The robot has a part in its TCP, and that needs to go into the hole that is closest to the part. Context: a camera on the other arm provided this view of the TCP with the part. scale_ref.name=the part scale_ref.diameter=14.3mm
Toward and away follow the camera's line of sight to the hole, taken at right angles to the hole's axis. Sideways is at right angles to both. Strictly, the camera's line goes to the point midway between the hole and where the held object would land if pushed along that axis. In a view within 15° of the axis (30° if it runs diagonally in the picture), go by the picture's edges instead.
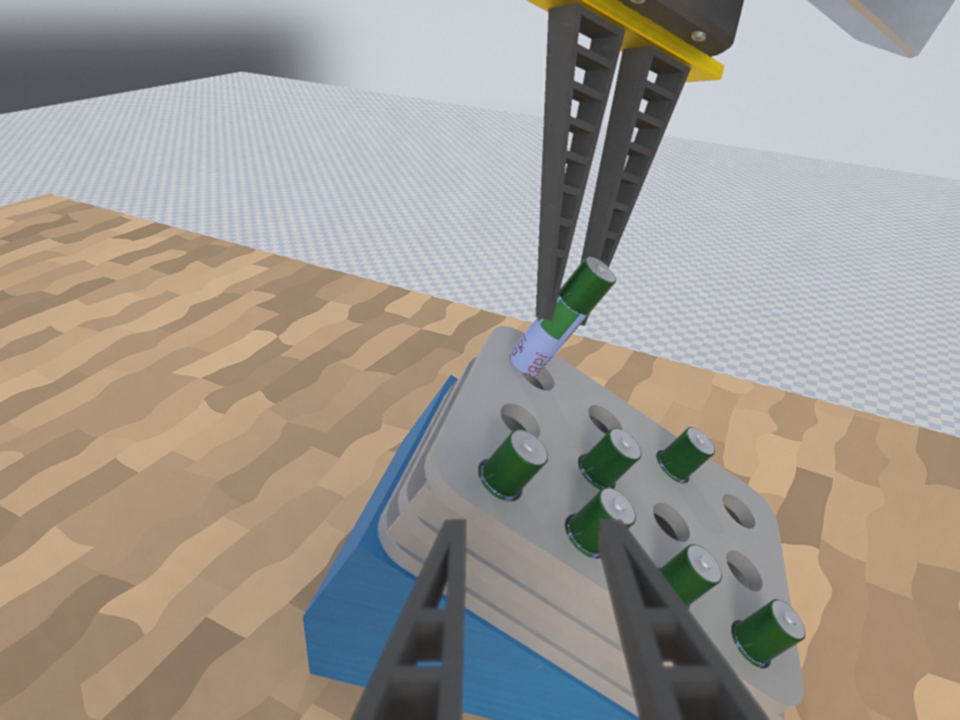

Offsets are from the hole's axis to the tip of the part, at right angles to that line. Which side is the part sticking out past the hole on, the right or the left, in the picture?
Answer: left
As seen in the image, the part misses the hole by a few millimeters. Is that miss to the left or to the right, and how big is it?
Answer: To the left, 7 mm
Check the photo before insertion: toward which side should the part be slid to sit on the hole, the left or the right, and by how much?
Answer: The right, 7 mm
